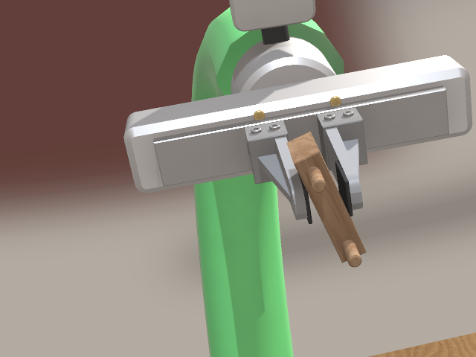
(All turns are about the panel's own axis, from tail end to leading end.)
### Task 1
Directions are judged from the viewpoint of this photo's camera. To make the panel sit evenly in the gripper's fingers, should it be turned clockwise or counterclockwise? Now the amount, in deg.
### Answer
16 deg clockwise
